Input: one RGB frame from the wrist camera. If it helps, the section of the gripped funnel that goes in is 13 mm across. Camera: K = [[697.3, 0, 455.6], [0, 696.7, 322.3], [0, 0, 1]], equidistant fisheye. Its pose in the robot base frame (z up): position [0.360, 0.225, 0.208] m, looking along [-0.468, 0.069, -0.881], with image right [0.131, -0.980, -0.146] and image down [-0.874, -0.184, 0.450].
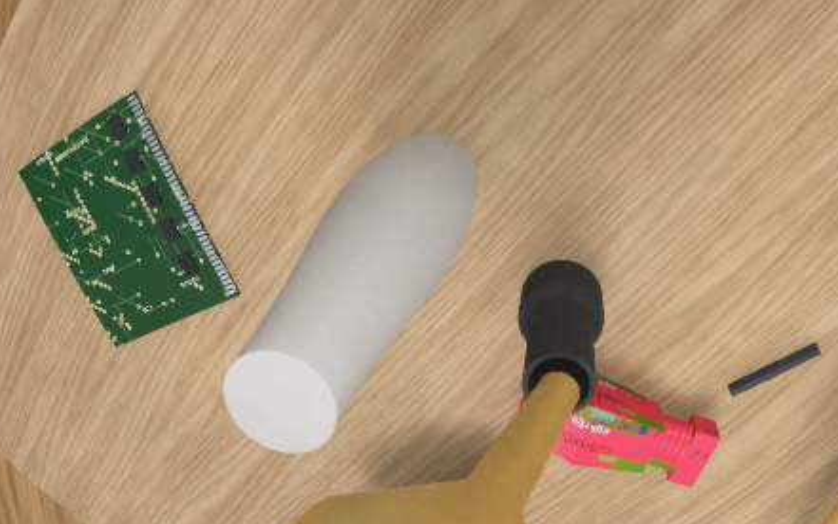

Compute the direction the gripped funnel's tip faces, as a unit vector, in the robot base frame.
[0.04, -0.28, -0.96]

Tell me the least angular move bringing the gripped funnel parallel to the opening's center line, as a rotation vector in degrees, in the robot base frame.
[16, 2, 0]

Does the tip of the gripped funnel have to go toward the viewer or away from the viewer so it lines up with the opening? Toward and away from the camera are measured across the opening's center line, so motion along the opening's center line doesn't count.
away

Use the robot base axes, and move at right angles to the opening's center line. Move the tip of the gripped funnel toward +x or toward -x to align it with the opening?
-x

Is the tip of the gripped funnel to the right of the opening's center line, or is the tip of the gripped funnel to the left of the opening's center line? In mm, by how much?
0 mm

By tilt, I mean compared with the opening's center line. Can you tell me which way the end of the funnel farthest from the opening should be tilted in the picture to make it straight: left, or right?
Right

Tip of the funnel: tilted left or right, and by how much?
Right by 16°
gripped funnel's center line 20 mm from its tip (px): (532, 435)
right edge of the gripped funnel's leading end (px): (579, 394)
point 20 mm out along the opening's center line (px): (557, 429)
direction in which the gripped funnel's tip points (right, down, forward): [0.42, -0.42, 0.81]
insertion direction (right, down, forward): [0.15, -0.45, 0.88]
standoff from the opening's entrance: 9 mm
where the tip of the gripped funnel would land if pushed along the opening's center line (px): (560, 371)
